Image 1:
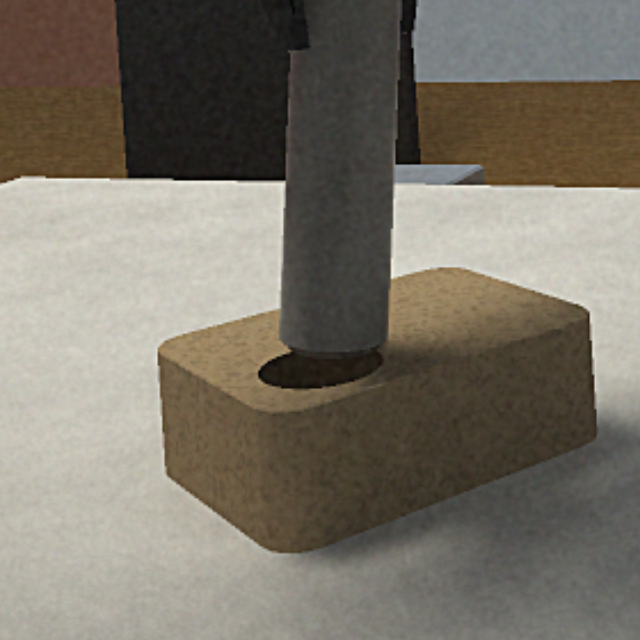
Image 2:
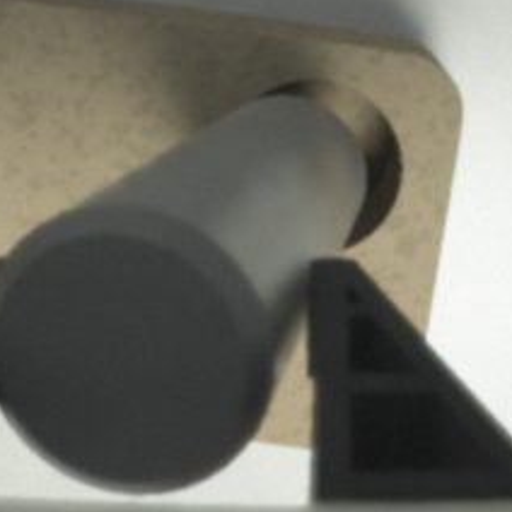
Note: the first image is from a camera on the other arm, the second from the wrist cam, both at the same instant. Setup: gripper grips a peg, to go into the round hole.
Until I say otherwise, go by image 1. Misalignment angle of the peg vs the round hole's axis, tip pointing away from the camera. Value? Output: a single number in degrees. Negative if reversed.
-2
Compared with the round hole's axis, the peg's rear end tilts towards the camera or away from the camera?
away
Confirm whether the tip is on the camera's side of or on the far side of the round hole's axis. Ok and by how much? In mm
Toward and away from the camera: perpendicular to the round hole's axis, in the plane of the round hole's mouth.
2.4 mm to the far side
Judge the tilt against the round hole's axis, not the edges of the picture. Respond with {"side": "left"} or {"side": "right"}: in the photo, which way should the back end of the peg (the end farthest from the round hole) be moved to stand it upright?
{"side": "left"}
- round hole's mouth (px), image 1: (321, 366)
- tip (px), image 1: (333, 344)
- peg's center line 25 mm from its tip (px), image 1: (337, 237)
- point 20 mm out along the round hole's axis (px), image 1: (315, 280)
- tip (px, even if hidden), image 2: (286, 174)
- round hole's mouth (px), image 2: (312, 168)
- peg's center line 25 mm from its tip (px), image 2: (260, 203)
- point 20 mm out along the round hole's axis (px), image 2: (309, 196)
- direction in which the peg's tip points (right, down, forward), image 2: [0.10, -0.15, 0.98]
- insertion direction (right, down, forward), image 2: [0.00, -0.19, 0.98]
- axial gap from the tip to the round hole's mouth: 3.8 mm
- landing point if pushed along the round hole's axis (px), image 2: (287, 169)
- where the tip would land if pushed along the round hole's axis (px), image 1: (334, 361)
